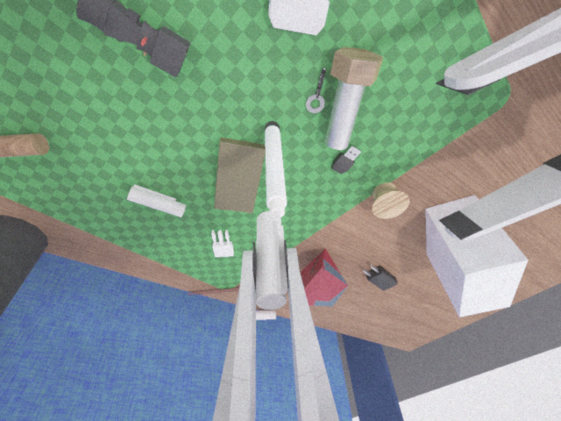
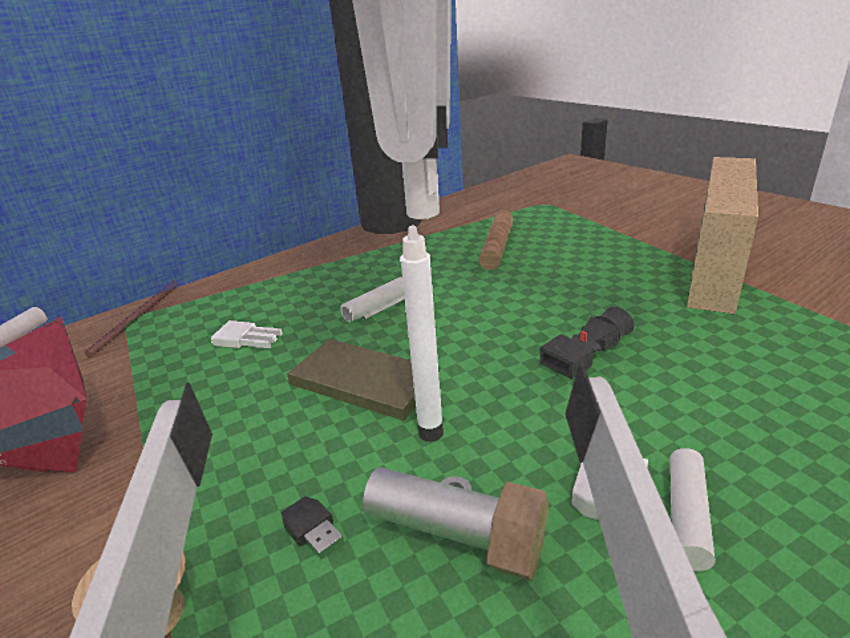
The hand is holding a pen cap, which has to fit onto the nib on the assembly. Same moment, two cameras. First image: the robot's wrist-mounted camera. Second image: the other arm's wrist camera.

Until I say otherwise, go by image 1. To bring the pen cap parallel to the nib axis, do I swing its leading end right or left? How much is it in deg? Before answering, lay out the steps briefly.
Leading end at x=268, y=219
50 mm back along its center line: x=271, y=296
If it were straight, that would be at x=271, y=296
The difference has a component of 0.0 px right
At about 2.18 px/mm, that's 0.0 / 2.18 = 0.0 mm
Its rear end leans asin(0.0 / 50) = 0° that way
So: 0°

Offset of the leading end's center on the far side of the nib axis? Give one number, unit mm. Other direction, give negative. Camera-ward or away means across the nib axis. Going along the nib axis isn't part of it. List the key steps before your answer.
Image 1: leading end at x=268, y=219, nib at x=277, y=218
Image 2: leading end at x=423, y=213, nib at x=412, y=226
Let g be the gap along the axis, d the offset away from image 1's camera, and s the offset to the right in image 1
s ≈ -5.2 mm
In image 1 it looks 0.2 mm out along the axis: 0.7 g + 0.71 d + 0.01 s = 0.2
In image 2 it looks 5.1 mm across the axis (right is positive): -0.95 d - 0.33 s = 5.1
Solving: g = 4.0 mm, d = -3.6 mm
So: -3.6
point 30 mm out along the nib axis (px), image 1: x=280, y=258
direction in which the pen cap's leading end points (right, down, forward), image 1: [-0.07, -0.69, 0.72]
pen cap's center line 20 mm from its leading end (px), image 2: x=419, y=166
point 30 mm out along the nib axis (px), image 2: x=405, y=154
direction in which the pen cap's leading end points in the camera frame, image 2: [0.07, 0.86, 0.51]
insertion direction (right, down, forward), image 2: [0.07, 0.86, 0.51]
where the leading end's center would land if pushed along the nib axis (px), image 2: x=424, y=222
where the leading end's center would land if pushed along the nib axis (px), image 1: x=268, y=214
